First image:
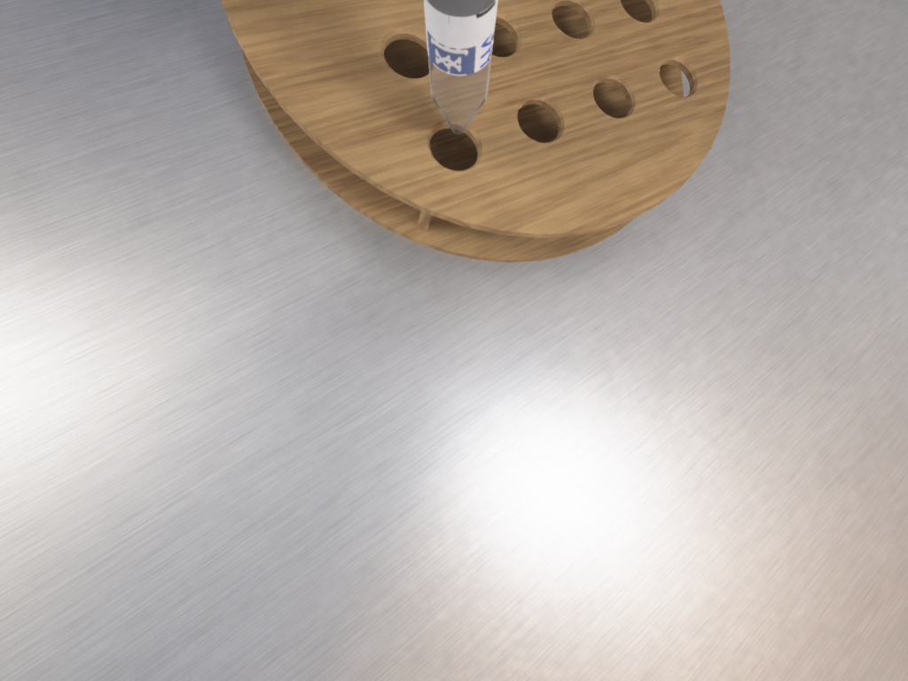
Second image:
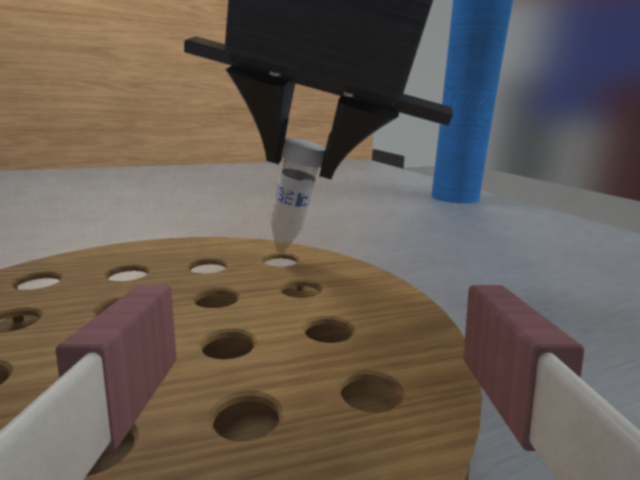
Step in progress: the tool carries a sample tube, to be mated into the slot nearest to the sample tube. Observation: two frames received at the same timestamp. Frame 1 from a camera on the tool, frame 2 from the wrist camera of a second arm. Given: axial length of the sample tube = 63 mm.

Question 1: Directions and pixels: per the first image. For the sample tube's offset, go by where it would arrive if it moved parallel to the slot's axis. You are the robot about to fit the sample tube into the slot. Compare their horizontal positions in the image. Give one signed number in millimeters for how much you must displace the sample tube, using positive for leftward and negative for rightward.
-0.7 mm

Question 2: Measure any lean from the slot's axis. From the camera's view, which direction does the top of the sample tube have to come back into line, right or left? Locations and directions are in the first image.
Right

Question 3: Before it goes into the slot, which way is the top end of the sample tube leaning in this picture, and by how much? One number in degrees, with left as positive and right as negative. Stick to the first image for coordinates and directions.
12°

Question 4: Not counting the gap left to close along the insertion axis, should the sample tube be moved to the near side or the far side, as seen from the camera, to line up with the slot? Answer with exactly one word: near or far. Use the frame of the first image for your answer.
near
